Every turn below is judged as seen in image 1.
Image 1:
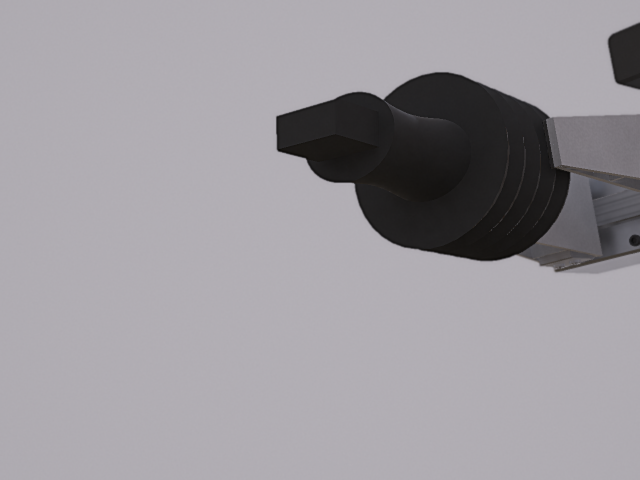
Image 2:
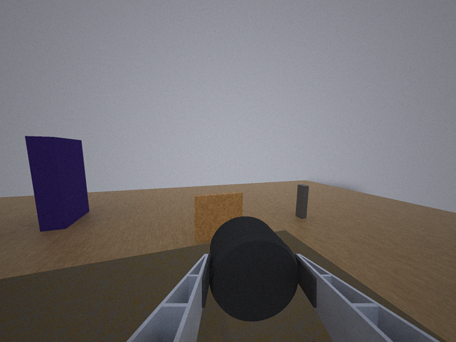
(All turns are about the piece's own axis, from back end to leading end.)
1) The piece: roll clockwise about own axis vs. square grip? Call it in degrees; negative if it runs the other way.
4.7
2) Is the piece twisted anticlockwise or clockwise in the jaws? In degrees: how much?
Clockwise, 4.7°
